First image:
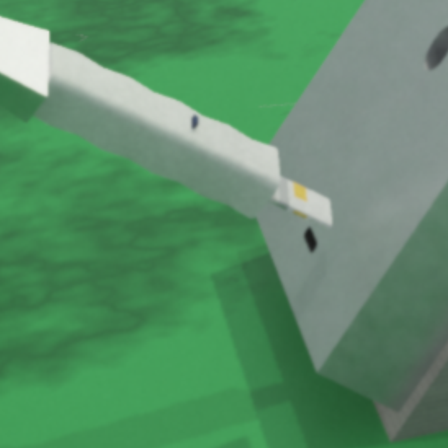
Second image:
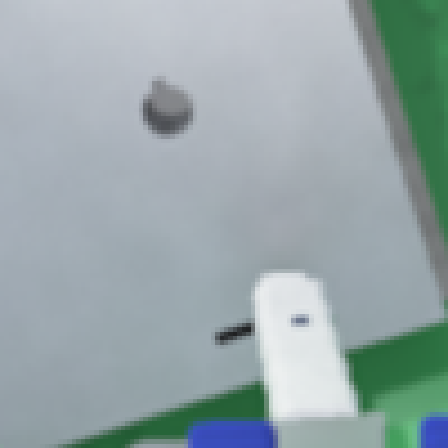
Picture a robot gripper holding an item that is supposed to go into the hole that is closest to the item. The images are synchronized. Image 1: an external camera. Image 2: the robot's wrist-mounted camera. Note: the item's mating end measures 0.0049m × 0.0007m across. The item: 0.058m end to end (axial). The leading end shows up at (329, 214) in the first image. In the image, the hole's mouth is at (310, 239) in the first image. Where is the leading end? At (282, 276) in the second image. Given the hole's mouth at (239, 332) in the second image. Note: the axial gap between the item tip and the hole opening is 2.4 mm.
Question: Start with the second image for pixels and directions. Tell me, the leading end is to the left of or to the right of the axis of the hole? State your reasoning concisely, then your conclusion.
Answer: Leading end at (282, 276), hole at (239, 332)
Gap along the axis ≈ 2.4 mm
Pushed straight in, it lands at (282, 268)
Its miss has a component of 44.2 px right
Scale that way ≈ 9.08 px/mm
Offset = 44.2 / 9.08 = 4.9 mm
Answer: Right
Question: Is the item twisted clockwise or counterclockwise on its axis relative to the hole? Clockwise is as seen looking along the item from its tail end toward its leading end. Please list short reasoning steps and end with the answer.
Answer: Across its leading end, its midline runs from (260, 278) to (304, 275)
Matched to the hole, that would run from (261, 284) to (303, 269)
So it's rolled about 17° clockwise
Answer: Clockwise
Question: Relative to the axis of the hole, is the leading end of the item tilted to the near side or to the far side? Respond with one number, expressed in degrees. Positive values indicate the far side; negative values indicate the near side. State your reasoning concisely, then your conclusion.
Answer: Leading end at (282, 276)
30 mm back along its center line: (313, 410)
If it were straight, that would be at (290, 410)
The difference has a component of 1.4 px to the far side
At about 11.18 px/mm, that's 1.4 / 11.18 = 0.1 mm
Its tail end leans asin(0.1 / 30) = 0° that way
Answer: 0
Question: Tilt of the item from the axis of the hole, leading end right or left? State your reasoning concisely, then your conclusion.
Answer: Leading end at (282, 276)
30 mm back along its center line: (313, 410)
If it were straight, that would be at (290, 410)
The difference has a component of 23.0 px right
At about 11.4 px/mm, that's 23.0 / 11.4 = 2.0 mm
Its tail end leans asin(2.0 / 30) = 4° that way, so its leading end points left
Answer: Left
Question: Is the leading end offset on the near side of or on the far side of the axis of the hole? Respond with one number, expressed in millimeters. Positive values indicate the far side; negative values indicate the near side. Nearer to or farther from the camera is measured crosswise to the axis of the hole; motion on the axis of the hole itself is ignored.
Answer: -7.0
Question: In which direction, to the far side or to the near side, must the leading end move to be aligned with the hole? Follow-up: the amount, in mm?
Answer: 7.0 mm to the far side
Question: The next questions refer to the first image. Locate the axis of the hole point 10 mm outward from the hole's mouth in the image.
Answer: (233, 199)
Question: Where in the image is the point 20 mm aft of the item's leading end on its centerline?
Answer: (167, 138)
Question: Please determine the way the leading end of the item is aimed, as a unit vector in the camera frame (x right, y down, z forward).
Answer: [0.76, 0.41, 0.50]
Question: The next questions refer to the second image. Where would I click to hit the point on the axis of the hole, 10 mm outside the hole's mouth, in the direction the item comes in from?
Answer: (238, 373)
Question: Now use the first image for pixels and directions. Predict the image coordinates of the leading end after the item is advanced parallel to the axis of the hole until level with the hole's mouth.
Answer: (348, 224)
